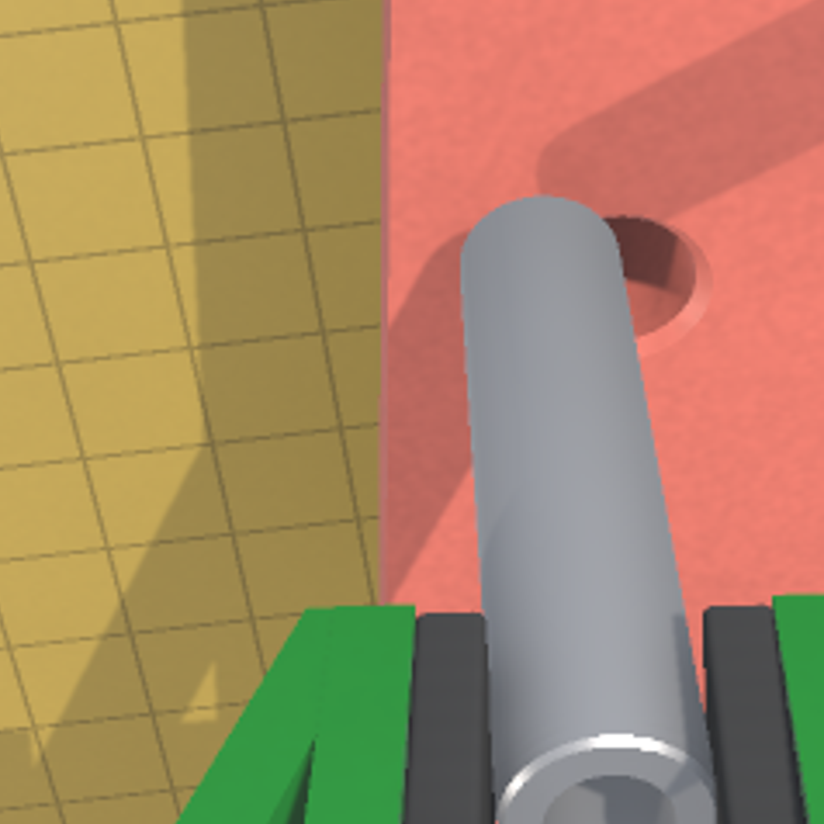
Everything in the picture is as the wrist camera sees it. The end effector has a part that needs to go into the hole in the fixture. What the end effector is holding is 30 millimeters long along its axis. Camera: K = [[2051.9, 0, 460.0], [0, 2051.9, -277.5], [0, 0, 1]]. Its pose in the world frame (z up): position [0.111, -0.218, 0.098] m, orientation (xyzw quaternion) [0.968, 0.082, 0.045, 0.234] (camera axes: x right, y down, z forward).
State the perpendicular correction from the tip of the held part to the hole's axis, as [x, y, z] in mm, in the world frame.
[5.1, -4.3, 0.0]
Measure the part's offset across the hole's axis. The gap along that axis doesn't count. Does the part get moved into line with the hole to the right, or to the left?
right
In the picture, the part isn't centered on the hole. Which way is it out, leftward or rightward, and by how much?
Leftward, 3.5 mm
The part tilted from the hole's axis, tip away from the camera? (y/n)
yes
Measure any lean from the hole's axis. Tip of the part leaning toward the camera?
No
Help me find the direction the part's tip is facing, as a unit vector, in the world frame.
[0.02, -0.09, -1.00]
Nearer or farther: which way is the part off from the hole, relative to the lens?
Nearer
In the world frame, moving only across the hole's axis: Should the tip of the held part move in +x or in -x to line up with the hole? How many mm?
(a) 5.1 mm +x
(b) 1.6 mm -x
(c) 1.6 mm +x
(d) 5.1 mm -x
a
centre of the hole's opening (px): (617, 290)
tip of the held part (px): (539, 263)
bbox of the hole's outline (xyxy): [535, 227, 698, 351]
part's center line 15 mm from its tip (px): (569, 498)
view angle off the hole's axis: 43°
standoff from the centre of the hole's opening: 3.5 mm
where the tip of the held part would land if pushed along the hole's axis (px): (533, 212)
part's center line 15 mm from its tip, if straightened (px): (571, 523)
